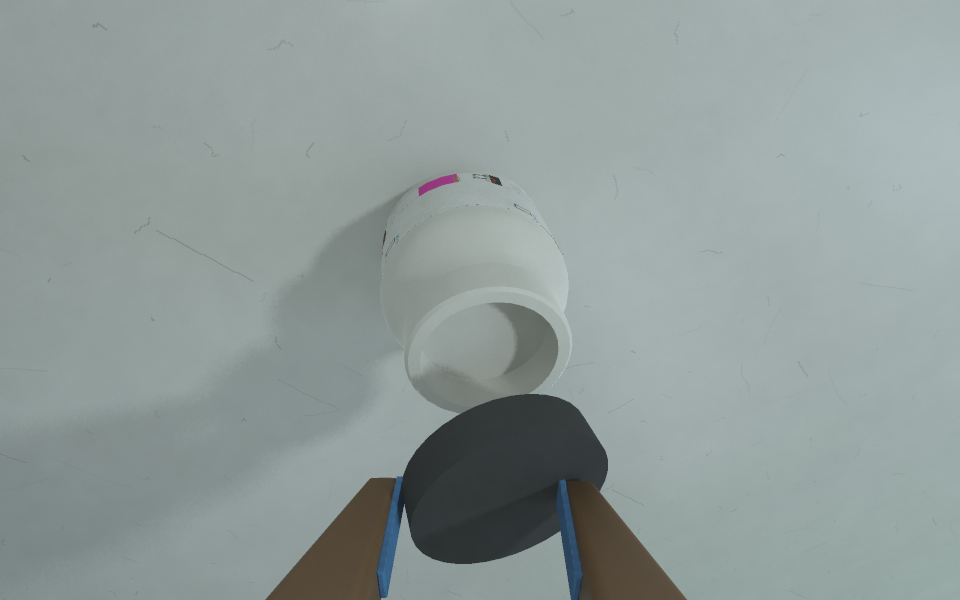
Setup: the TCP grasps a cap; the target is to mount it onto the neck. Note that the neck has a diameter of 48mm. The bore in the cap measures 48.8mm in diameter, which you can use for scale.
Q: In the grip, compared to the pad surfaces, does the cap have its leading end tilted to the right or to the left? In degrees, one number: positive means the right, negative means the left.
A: -18.7
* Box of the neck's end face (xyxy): [408, 291, 569, 414]
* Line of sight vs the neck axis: 43.1°
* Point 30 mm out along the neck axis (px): (510, 445)
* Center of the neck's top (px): (490, 359)
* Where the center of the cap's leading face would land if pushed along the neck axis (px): (486, 405)
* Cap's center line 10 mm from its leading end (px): (511, 497)
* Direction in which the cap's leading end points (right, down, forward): [-0.31, -0.55, 0.77]

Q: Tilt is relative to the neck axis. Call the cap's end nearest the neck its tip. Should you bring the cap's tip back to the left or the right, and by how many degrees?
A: The right, 9.9°

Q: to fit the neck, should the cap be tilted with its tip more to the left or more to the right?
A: right
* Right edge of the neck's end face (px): (569, 342)

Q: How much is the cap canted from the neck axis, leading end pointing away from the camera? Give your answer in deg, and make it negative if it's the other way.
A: -1.8

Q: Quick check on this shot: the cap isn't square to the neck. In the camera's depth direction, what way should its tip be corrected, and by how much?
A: Away from the camera, 1.8°
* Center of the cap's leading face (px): (498, 465)
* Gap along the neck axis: 21 mm
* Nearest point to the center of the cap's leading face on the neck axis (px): (503, 417)

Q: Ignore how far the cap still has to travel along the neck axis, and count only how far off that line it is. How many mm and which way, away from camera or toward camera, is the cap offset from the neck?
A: 18 mm away from the camera.
